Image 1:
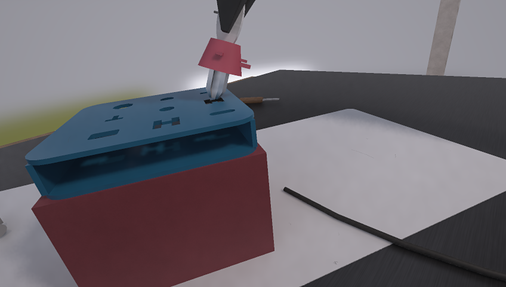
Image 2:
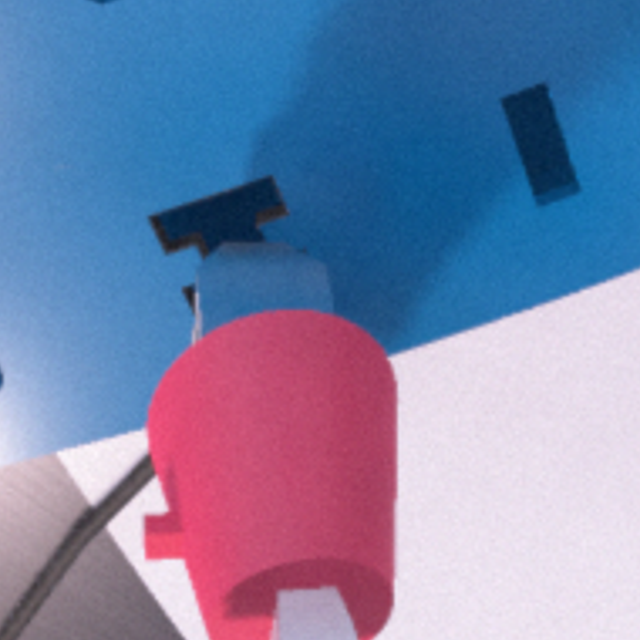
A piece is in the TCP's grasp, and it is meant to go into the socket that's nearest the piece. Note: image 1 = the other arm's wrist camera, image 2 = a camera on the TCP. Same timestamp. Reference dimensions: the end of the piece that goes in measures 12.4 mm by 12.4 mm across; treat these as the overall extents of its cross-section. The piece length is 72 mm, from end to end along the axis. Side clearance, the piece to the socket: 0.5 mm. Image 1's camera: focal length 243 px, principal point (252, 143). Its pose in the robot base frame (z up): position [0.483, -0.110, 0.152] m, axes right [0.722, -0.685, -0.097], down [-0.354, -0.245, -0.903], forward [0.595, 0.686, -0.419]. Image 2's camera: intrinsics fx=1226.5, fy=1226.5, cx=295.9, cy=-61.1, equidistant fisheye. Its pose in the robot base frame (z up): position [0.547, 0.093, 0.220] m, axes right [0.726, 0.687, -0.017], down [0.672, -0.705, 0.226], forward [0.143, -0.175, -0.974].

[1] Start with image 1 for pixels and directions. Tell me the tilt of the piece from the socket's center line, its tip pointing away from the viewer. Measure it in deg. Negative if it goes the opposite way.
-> -3.5
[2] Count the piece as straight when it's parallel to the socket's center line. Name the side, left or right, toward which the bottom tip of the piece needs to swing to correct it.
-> right
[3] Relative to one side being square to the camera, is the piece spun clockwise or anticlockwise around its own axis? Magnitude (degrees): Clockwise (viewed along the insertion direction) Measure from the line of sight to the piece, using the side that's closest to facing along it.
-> Hard to tell from this view: probably between 28.0° clockwise and 1.0° anticlockwise. I'd look again from closer, or from another side.
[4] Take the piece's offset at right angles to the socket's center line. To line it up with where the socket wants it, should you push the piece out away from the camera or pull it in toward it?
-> Pull in
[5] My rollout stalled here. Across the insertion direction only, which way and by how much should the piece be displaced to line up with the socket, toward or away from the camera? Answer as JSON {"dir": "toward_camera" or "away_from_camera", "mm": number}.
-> {"dir": "toward_camera", "mm": 1.6}
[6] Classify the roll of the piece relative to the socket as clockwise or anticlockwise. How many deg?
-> Clockwise, 24.9°
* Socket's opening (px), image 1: (213, 100)
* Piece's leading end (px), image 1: (214, 97)
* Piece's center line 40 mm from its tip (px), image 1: (225, 42)
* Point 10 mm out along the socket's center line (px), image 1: (211, 87)
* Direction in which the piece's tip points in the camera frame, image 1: [-0.25, 0.92, 0.30]
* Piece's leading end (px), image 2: (250, 262)
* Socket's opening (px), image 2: (234, 252)
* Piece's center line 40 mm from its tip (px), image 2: (299, 614)
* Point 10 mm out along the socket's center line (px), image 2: (227, 300)
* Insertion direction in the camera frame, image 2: [0.02, -0.23, 0.97]
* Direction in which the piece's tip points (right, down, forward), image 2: [-0.12, -0.53, 0.84]
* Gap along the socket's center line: 1.6 mm
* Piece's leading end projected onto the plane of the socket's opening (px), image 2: (251, 255)
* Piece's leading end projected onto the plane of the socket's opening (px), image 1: (214, 100)
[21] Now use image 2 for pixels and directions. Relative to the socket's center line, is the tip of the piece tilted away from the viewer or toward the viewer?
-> Toward
